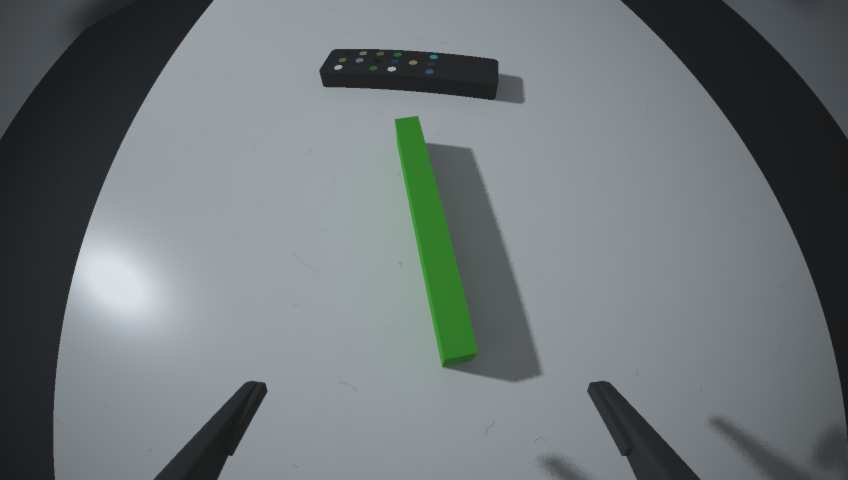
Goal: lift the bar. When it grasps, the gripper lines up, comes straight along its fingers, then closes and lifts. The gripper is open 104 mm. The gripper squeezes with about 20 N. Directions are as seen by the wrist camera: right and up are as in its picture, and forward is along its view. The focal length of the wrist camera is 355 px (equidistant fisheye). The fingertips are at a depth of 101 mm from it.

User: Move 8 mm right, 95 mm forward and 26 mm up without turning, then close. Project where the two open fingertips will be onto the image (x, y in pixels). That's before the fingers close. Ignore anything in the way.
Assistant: [346, 277] and [530, 276]

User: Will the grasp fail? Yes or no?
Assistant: No

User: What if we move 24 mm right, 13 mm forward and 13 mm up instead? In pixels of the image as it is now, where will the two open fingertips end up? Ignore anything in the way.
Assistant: [344, 341] and [633, 331]

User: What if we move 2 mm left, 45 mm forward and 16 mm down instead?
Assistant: [307, 380] and [538, 381]

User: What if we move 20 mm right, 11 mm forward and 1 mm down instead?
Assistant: [331, 381] and [621, 370]

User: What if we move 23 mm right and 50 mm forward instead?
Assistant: [361, 346] and [586, 340]

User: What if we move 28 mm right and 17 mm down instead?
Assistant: [354, 439] and [648, 416]

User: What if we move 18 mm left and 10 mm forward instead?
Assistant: [236, 370] and [528, 380]

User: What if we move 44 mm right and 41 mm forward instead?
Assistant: [408, 354] and [633, 341]

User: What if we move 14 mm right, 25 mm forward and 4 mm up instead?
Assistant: [327, 355] and [594, 350]
